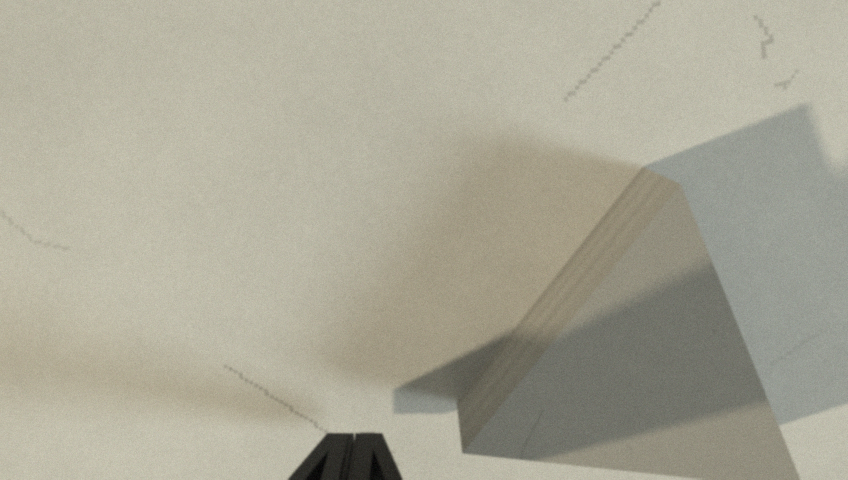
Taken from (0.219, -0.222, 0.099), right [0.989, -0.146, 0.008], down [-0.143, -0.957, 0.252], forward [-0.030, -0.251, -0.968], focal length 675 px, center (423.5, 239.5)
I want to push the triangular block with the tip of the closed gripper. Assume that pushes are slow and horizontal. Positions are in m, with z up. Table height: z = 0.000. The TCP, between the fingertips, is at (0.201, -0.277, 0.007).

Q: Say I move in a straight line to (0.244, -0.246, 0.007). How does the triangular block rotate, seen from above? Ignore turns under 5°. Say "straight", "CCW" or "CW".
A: CW
